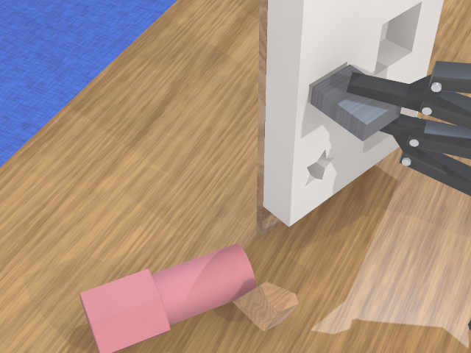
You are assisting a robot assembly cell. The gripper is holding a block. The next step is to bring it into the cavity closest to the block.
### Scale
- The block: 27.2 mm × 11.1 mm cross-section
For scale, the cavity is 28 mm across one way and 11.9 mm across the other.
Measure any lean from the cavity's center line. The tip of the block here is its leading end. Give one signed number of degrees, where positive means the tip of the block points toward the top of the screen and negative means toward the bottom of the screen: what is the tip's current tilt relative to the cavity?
2

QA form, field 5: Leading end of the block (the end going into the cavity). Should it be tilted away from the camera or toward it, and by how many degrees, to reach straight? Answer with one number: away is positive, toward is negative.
2°

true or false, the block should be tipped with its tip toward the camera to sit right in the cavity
false
